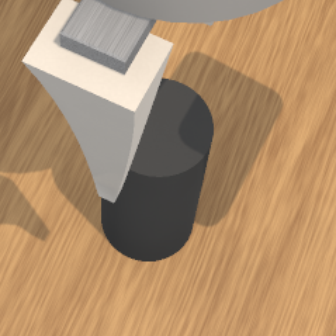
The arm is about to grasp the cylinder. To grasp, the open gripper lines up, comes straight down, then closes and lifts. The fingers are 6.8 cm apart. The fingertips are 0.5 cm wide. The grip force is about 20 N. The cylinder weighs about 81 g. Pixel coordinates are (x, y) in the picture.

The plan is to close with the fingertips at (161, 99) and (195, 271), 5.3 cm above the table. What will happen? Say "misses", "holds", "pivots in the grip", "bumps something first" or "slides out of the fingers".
holds
